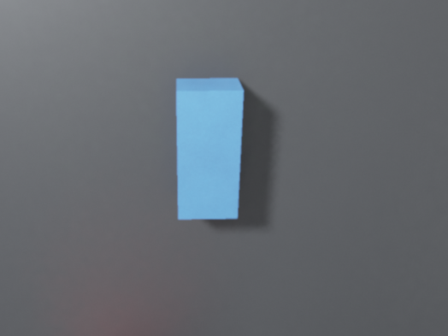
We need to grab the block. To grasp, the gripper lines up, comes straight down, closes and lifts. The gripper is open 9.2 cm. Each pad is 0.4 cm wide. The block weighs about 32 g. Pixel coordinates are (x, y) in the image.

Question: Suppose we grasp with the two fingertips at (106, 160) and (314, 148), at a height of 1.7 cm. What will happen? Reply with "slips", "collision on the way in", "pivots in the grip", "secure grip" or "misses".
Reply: secure grip
